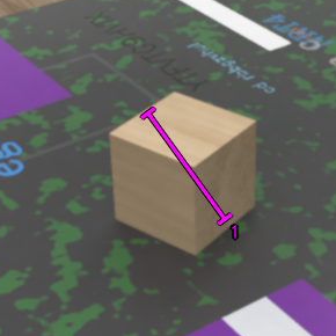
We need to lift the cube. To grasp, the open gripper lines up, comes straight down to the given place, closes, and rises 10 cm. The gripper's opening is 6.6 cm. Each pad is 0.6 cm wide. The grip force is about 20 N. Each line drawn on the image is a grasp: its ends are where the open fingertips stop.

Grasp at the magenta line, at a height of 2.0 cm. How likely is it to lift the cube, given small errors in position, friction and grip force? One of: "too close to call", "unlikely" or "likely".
likely
